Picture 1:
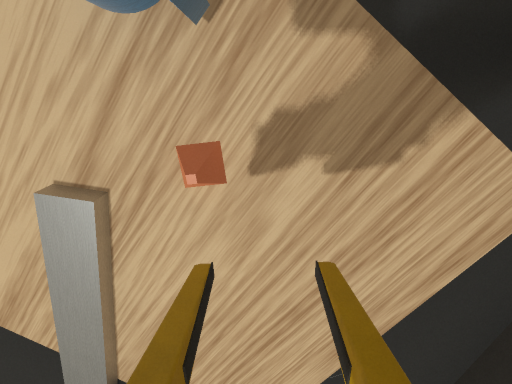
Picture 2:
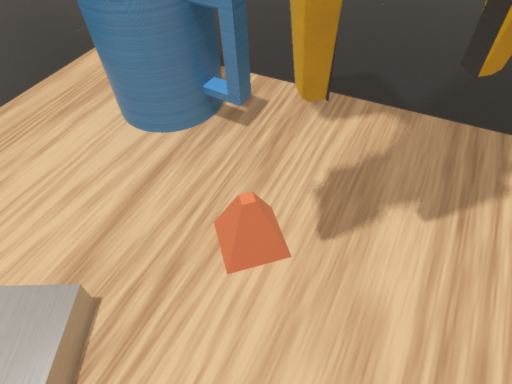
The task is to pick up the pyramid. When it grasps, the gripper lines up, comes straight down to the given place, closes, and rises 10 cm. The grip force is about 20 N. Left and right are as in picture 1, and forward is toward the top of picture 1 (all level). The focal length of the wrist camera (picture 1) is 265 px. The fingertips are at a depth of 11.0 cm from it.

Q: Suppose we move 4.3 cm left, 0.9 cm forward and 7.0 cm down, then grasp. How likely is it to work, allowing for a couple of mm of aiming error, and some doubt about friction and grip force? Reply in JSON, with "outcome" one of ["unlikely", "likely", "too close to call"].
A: {"outcome": "too close to call"}

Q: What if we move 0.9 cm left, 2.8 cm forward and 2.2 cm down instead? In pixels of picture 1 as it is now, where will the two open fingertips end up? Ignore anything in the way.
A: (199, 187) and (291, 185)

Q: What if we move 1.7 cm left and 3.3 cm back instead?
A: (181, 328) and (271, 327)

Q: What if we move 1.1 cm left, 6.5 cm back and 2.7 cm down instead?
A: (208, 329) and (278, 329)

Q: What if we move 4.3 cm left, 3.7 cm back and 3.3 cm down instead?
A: (153, 284) and (224, 283)
